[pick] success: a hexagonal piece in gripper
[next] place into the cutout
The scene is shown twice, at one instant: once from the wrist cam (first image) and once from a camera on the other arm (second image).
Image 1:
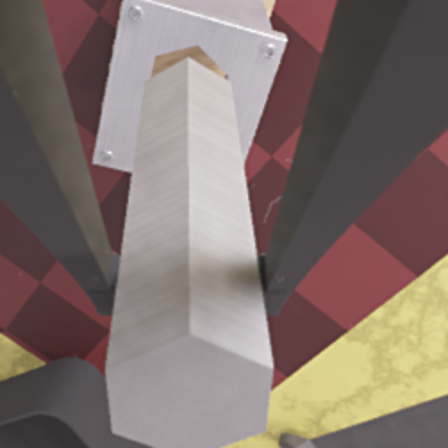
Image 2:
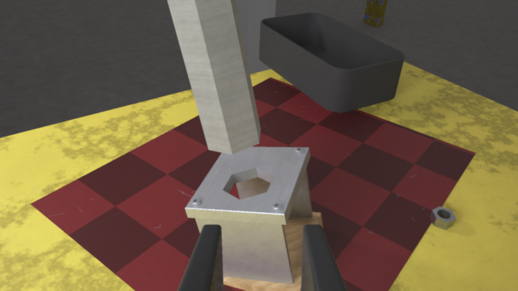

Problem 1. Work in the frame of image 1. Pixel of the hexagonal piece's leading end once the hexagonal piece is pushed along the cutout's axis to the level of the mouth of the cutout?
(187, 68)

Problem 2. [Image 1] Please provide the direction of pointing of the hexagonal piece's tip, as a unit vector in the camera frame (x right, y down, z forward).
[-0.03, -0.62, 0.79]

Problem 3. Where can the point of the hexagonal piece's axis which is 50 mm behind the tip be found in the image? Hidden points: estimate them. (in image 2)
(215, 55)

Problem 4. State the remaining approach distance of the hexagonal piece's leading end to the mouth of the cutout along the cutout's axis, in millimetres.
36.5 mm

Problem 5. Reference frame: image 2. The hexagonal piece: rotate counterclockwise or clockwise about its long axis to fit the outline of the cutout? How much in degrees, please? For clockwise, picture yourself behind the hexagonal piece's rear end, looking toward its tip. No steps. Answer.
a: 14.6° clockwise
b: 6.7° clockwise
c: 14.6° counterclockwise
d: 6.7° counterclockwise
a

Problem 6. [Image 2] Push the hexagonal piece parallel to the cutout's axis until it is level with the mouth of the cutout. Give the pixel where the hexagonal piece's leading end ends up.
(247, 190)

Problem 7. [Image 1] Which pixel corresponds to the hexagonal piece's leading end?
(187, 105)

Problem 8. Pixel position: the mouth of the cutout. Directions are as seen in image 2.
(248, 182)

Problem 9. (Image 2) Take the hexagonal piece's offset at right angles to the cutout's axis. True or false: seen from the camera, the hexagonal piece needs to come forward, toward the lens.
False

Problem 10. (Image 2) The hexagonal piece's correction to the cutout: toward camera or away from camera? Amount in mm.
Away from camera, 7.1 mm.

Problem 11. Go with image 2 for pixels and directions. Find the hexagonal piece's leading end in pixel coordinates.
(235, 139)

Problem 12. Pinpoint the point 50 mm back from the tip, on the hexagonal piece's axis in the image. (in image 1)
(188, 177)

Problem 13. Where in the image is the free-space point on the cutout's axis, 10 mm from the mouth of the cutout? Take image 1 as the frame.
(186, 96)

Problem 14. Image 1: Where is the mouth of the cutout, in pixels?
(186, 86)
